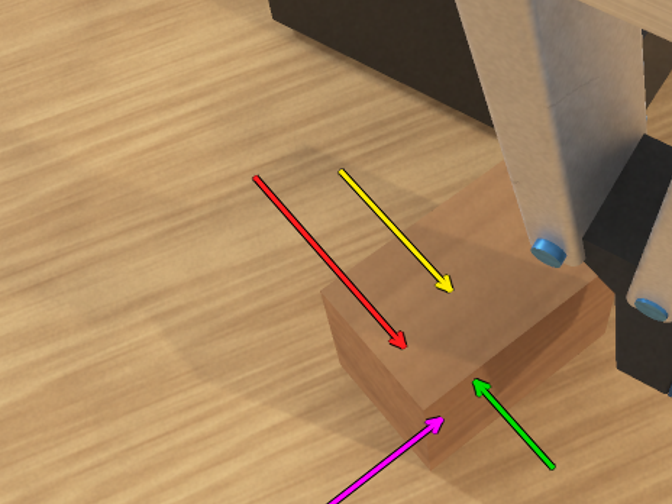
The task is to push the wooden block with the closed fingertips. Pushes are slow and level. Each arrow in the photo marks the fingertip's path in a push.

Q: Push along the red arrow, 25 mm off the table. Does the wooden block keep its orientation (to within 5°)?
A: No.
